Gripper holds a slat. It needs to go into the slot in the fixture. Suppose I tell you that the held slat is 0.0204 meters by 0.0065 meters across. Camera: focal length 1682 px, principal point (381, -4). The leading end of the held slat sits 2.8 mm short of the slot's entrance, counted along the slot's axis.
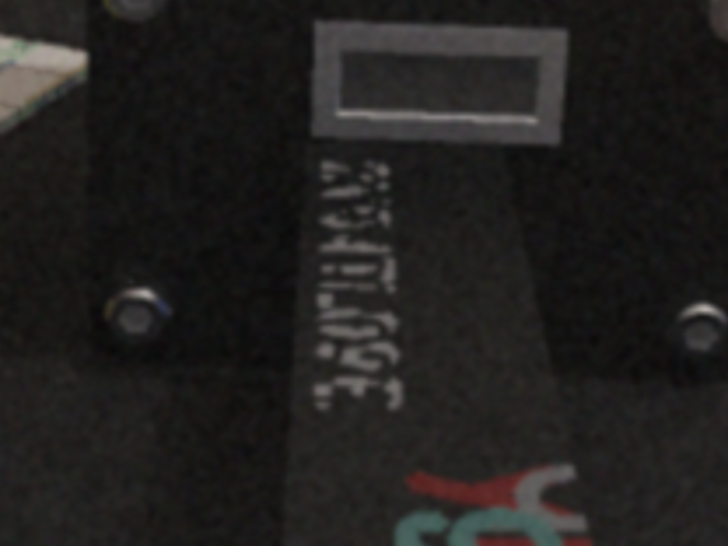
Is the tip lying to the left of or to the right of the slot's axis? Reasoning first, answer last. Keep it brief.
Tip at (402, 169), slot at (438, 86)
Gap along the axis ≈ 2.8 mm
Pushed straight in, it lands at (402, 158)
Its miss has a component of 44.4 px left
Scale that way ≈ 9.41 px/mm
Offset = 44.4 / 9.41 = 4.7 mm
=> left

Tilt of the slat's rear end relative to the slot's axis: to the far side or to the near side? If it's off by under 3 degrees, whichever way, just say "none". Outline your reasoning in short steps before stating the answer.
If it were straight, the slat would be seen about 24° from end-on
It's seen about 24° from end-on
Its rear end leans 24 - 24 = 0°
=> none

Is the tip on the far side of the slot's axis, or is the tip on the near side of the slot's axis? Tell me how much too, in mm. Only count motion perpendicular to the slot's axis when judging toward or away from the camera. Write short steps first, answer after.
Tip at (402, 169), slot at (438, 86)
Gap along the axis ≈ 2.8 mm
Pushed straight in, it lands at (402, 158)
Its miss has a component of 68.2 px to the far side
Scale that way ≈ 8.71 px/mm
Offset = 68.2 / 8.71 = 7.8 mm
=> far side, 7.8 mm
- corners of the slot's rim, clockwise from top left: (341, 52), (539, 59), (534, 119), (339, 112)
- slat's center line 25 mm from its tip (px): (411, 281)
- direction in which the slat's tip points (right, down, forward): [-0.02, -0.31, 0.95]
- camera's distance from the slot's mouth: 17.8 cm
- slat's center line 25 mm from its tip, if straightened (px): (411, 281)
